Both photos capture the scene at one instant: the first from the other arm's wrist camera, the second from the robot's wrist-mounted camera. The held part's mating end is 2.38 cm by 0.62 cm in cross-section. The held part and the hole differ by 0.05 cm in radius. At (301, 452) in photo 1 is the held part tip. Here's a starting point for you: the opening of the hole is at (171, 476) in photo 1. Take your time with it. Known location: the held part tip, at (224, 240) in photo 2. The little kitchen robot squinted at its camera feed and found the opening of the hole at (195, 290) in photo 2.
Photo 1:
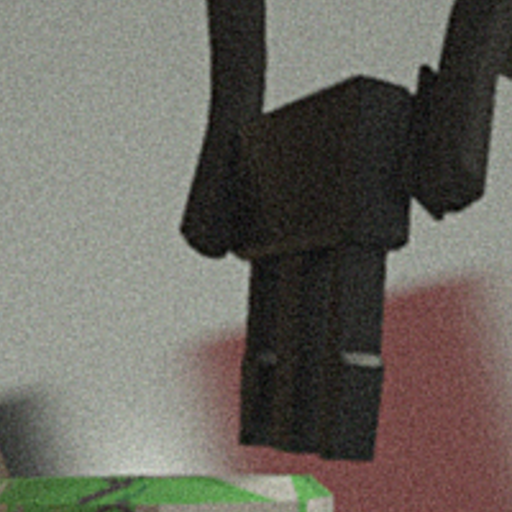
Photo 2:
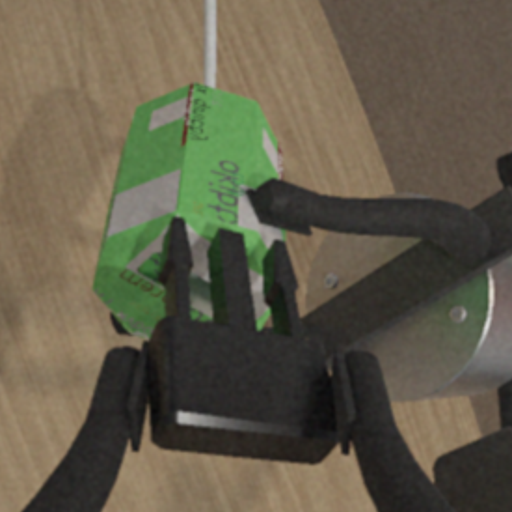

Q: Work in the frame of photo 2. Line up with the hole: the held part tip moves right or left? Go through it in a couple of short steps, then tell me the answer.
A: Tip at (224, 240), hole at (195, 290)
Gap along the axis ≈ 2.5 mm
Pushed straight in, it lands at (225, 231)
Its miss has a component of 26.4 px right
Scale that way ≈ 5.3 px/mm
Offset = 26.4 / 5.3 = 5.0 mm
So: left
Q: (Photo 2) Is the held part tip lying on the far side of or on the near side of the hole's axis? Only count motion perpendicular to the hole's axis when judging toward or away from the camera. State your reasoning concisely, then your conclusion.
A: Photo 2: tip at (224, 240), hole at (195, 290)
Photo 1: tip at (301, 452), hole at (171, 476)
Let g be the gap along the axis, d the offset away from photo 2's camera, and s the offset to the right in photo 2
s ≈ 5.0 mm
In photo 2 it looks -9.2 mm out along the axis: 0.73 g + 0.68 d - 0.02 s = -9.2
In photo 1 it looks 2.6 mm out along the axis: 1.0 g - 0.01 d - 0.01 s = 2.6
Solving: g = 2.5 mm, d = -16.1 mm
So: near side
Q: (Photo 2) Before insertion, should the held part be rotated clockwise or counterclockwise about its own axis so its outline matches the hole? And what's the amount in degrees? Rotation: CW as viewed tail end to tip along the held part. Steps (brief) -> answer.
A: Across its tip, its midline runs from (167, 228) to (279, 252)
Matched to the hole, that would run from (178, 212) to (267, 266)
So it's rolled about 21° counterclockwise
So: clockwise, 21°
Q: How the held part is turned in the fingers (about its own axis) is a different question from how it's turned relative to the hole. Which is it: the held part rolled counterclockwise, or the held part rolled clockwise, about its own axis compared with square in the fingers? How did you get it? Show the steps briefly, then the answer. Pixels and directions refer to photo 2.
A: Across its tip, its midline runs from (167, 228) to (279, 252)
Square in the fingers, that would run from (164, 244) to (284, 237)
So it's rolled about 21° clockwise
So: clockwise
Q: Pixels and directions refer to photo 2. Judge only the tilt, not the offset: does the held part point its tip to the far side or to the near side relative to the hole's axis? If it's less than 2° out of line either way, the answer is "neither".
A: neither
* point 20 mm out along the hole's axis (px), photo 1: (169, 295)
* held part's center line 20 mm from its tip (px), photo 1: (312, 283)
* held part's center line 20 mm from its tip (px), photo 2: (234, 326)
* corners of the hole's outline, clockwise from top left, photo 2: (134, 270), (157, 249), (254, 310), (230, 327)
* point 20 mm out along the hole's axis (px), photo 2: (190, 372)
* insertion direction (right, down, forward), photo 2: [-0.06, -0.80, 0.60]
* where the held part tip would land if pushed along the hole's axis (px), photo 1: (301, 474)
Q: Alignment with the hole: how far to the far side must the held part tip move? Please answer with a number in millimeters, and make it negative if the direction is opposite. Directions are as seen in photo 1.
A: -7.8
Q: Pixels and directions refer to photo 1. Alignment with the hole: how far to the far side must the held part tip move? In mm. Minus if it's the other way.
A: -7.8
